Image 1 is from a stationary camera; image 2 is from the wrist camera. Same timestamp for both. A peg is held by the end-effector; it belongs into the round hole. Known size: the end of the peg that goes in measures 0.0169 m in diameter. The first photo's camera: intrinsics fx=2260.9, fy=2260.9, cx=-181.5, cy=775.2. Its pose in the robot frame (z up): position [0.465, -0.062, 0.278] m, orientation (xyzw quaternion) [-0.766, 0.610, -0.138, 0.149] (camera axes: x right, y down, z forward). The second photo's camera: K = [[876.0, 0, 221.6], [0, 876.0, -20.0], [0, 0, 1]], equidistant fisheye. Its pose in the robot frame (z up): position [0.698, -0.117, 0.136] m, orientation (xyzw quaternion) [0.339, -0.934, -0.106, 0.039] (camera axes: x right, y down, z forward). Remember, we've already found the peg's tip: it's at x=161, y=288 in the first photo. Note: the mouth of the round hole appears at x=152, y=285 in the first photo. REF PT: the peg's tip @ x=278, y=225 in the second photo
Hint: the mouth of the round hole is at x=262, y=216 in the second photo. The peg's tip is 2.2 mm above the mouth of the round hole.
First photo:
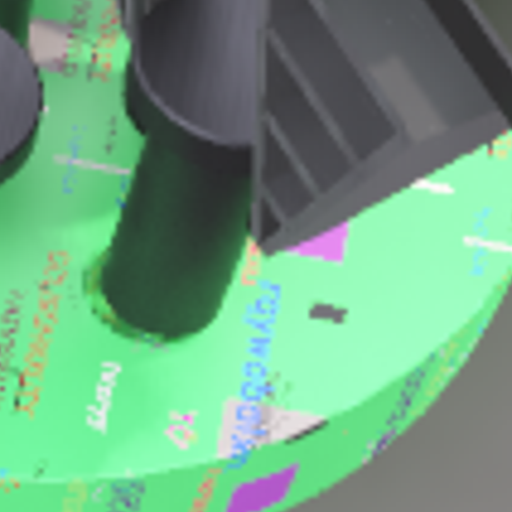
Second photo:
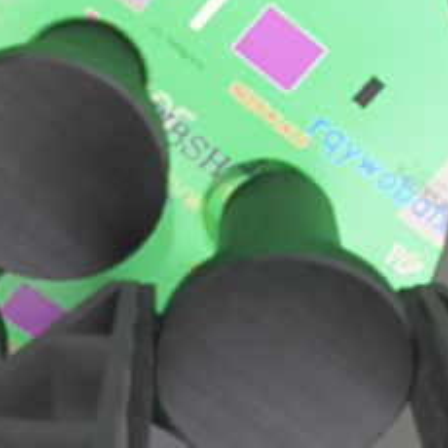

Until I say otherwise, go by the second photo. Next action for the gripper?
Tilt the peg's rear end 7.0° farther from the camera, pivoting on its tip. Move the peg 2 mm left and 1 mm closer to the camera. Then slide it straight in.
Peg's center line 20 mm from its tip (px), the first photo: x=200, y=183
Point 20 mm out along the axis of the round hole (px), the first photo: x=178, y=191
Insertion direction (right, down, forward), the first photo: [-0.03, 0.40, 0.92]
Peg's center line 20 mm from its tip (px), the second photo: x=280, y=287
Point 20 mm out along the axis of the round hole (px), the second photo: x=269, y=292
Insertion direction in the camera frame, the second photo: [0.00, -0.23, 0.97]
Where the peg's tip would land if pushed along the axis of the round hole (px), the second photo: x=277, y=218
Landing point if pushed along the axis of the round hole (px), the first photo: x=158, y=297

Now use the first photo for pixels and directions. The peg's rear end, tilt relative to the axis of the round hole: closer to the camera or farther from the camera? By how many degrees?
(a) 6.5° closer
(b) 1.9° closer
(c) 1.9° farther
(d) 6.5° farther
d

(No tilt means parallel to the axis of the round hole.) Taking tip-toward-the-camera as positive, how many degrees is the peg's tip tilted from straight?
6.5 degrees
